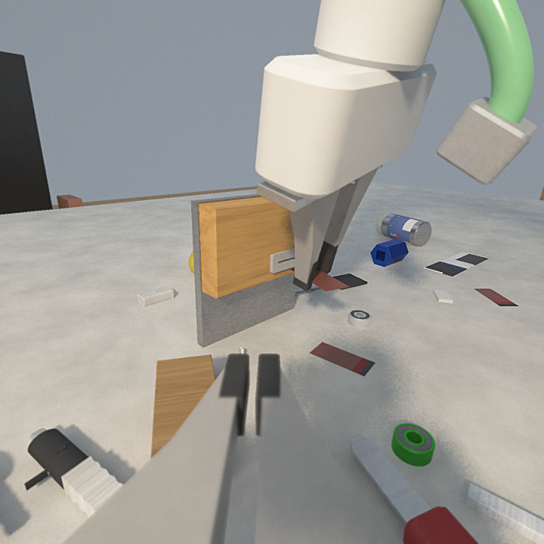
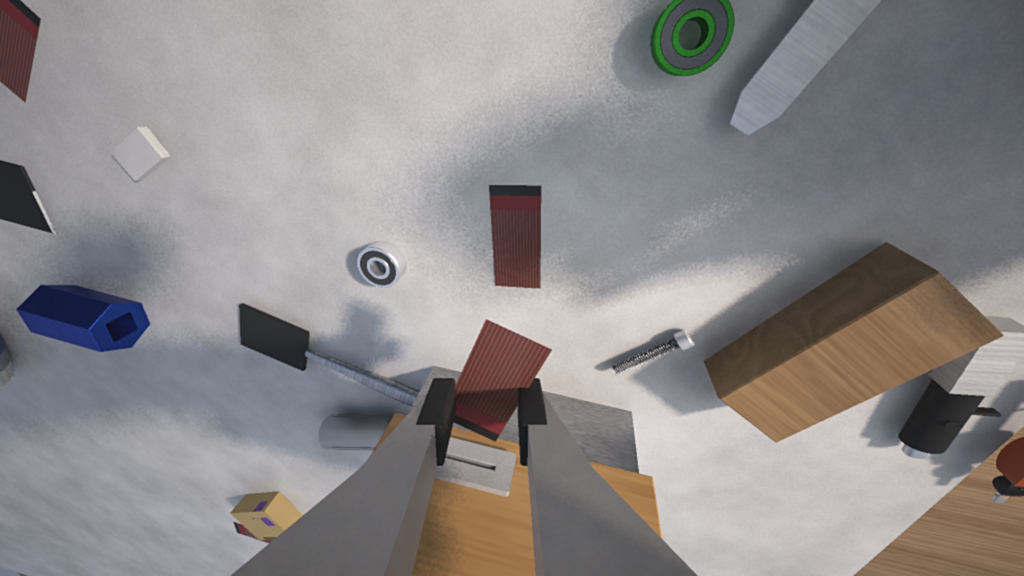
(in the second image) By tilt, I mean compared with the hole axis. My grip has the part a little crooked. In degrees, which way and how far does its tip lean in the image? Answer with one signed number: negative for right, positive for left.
15°
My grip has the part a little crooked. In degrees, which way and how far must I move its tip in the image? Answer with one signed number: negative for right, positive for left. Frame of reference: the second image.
-15°
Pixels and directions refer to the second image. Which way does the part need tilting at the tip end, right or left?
Right
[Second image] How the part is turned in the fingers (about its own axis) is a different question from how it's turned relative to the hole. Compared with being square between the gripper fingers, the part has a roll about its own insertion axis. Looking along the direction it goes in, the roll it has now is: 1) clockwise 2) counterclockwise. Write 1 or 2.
1
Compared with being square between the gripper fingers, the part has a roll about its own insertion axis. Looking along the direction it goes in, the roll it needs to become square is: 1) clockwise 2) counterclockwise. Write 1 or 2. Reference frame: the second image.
2
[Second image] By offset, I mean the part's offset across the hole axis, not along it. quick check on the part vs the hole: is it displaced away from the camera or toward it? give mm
away from the camera, 2 mm
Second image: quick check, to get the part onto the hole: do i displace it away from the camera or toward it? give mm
toward the camera, 2 mm
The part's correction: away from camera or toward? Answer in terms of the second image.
Toward the camera.
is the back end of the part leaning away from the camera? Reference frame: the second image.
no
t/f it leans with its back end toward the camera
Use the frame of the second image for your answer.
true
